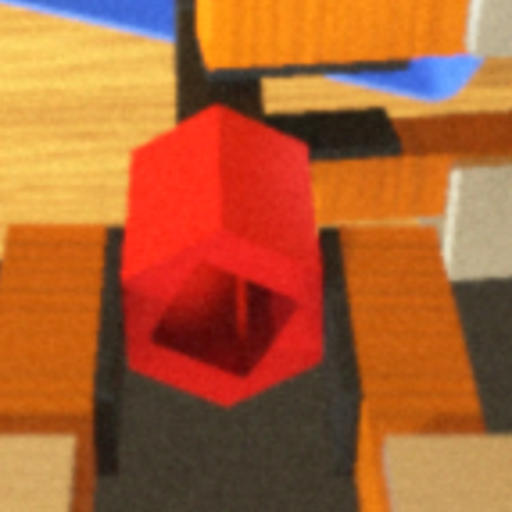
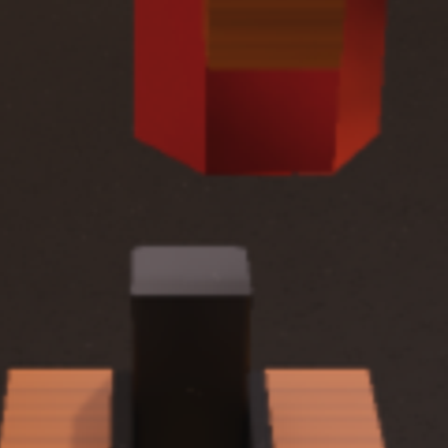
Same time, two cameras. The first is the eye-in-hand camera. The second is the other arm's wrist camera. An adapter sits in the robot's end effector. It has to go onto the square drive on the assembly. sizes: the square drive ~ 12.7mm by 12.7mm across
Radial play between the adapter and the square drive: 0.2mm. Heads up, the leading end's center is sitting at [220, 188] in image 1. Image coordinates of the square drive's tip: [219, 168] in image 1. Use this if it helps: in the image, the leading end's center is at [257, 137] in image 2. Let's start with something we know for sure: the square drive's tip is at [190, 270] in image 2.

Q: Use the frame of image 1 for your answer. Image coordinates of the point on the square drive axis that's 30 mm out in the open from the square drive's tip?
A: [223, 301]
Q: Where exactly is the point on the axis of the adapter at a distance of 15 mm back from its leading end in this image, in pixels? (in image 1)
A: [222, 257]
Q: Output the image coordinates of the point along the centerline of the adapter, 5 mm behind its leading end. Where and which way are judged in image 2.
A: [258, 92]
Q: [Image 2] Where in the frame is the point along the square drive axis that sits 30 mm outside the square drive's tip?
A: [193, 0]
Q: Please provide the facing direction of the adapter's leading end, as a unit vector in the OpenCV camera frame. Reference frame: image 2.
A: [0.00, 0.91, 0.41]
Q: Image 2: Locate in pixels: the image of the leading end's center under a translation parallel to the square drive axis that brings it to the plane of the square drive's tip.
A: [253, 269]
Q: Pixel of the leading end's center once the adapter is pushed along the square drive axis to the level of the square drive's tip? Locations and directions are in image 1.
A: [218, 126]
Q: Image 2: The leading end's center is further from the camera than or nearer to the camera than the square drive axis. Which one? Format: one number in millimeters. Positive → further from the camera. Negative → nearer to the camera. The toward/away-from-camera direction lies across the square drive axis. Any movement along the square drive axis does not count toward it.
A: 0.6
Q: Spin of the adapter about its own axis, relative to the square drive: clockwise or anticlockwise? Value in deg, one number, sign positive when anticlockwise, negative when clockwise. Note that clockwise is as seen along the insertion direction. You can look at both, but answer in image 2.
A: -27
